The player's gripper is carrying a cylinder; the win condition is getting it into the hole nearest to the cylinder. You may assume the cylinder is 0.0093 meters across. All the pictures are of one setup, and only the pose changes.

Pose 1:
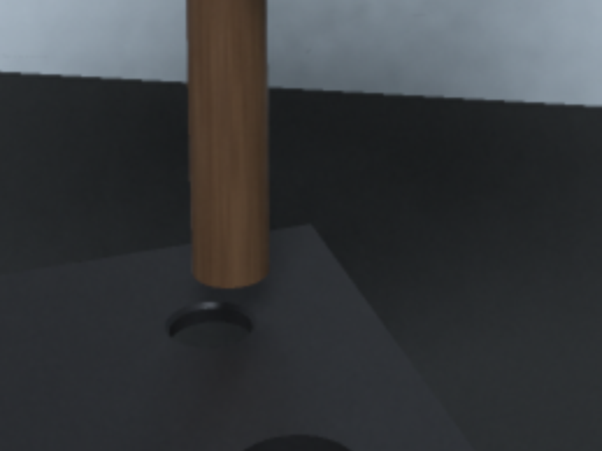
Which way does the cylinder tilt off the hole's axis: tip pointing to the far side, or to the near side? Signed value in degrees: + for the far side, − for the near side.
0

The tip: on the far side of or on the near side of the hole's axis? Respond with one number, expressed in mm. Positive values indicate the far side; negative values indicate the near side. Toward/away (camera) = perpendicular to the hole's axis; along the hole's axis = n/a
4.3

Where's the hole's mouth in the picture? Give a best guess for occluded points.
(211, 324)

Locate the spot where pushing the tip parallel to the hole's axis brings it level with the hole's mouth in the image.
(231, 305)

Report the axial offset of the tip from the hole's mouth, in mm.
5.0 mm

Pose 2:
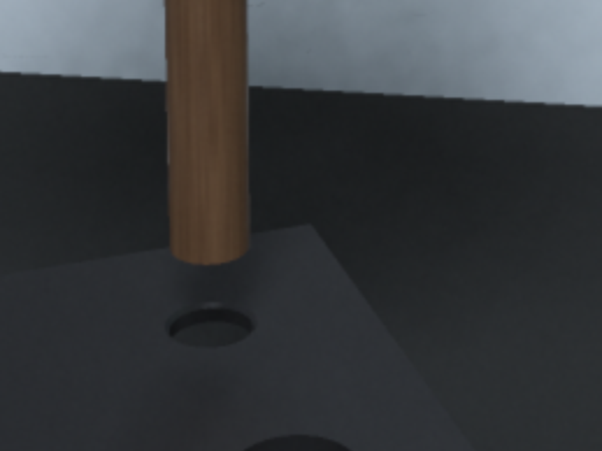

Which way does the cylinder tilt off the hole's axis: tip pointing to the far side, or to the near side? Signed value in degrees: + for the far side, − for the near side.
0

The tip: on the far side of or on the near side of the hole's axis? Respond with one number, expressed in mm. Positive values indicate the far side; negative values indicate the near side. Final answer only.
0.2

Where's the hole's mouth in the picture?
(211, 324)

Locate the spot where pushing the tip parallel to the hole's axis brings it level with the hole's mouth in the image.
(211, 323)

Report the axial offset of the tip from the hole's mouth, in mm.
10.5 mm

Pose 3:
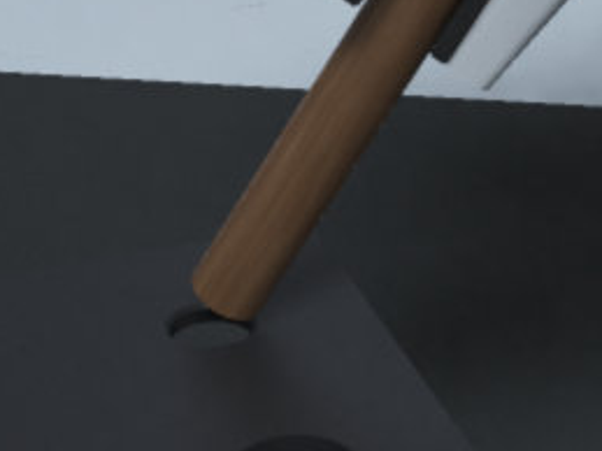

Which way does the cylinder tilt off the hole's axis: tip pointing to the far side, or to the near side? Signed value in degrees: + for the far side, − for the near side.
9

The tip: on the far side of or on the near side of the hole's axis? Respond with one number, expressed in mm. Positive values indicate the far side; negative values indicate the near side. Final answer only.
1.4

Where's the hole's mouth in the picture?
(211, 324)

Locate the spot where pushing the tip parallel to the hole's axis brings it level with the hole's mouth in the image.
(227, 317)

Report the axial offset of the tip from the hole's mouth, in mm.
3.4 mm

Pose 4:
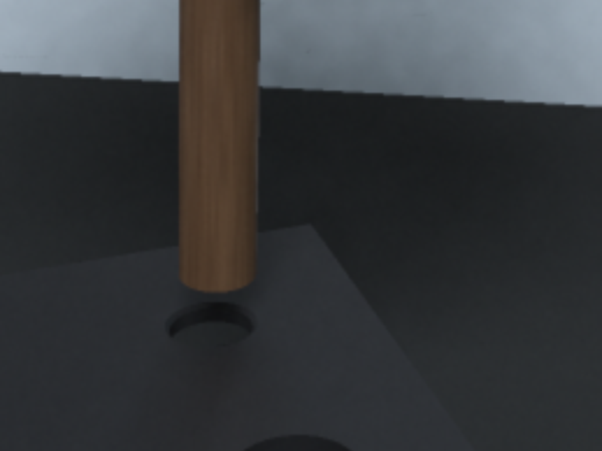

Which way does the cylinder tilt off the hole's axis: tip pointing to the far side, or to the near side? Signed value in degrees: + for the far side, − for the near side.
0

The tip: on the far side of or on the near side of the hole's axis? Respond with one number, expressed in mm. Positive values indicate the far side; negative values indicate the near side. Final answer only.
3.7

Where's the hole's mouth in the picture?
(211, 324)

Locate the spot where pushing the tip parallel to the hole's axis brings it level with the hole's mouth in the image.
(218, 308)

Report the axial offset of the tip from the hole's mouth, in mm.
4.9 mm

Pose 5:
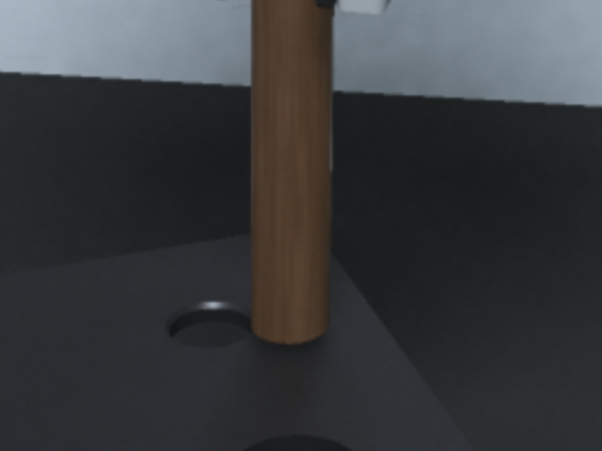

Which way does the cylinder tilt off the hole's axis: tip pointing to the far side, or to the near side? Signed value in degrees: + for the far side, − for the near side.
1

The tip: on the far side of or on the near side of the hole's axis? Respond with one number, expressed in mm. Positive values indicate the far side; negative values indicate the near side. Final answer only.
-2.6

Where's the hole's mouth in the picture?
(211, 324)

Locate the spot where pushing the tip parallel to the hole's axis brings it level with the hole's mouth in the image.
(290, 331)

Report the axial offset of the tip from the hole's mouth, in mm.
1.2 mm

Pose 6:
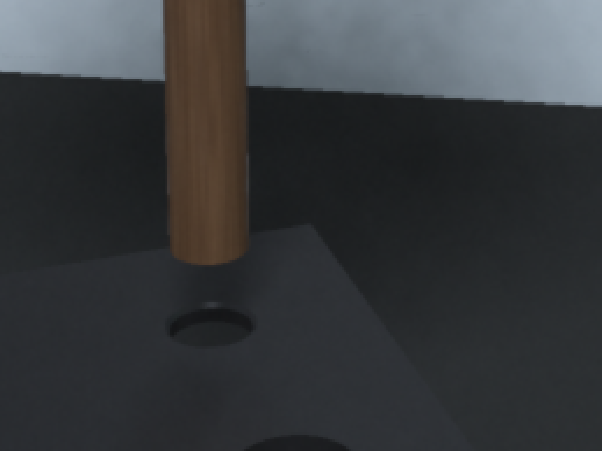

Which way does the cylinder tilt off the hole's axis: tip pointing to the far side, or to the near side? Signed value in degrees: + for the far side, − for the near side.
0

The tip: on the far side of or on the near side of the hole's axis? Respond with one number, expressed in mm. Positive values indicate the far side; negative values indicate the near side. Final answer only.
0.0

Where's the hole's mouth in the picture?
(211, 324)

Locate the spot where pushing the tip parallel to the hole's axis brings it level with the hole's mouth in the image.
(211, 324)

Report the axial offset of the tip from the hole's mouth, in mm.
10.5 mm

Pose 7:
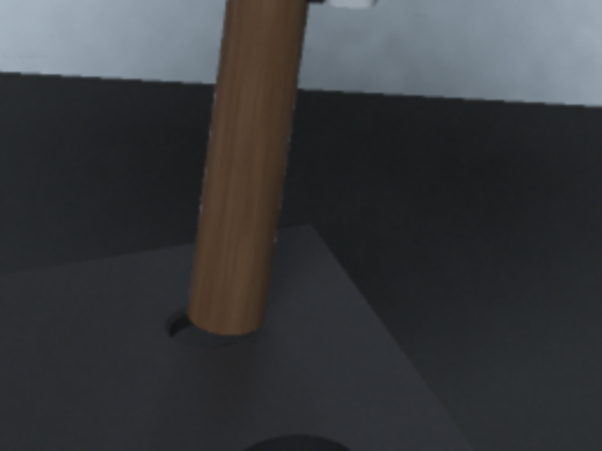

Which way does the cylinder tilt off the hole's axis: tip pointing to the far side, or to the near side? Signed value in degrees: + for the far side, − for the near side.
2

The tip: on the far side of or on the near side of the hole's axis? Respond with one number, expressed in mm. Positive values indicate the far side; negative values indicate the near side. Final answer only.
0.8

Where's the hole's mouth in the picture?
(211, 324)

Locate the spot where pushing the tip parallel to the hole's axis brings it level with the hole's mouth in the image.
(226, 319)

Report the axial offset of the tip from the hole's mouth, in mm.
0.8 mm

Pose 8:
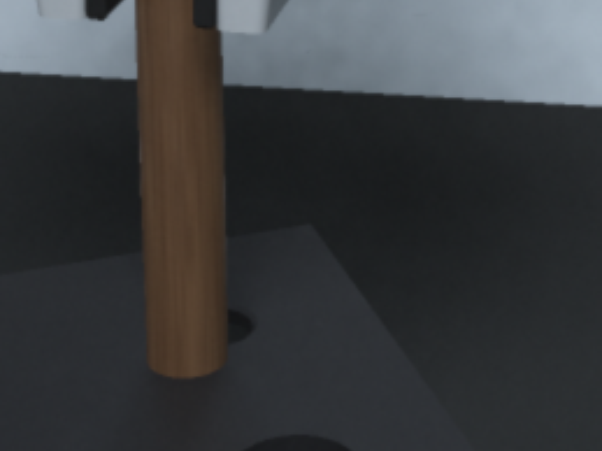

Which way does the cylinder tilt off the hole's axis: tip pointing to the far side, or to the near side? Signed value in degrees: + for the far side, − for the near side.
0

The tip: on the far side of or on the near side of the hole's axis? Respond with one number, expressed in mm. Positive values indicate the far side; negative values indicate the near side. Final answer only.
-7.7

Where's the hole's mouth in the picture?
(211, 324)

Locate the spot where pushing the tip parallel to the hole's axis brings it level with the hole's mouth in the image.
(187, 358)

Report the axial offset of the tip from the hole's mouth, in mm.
0.2 mm
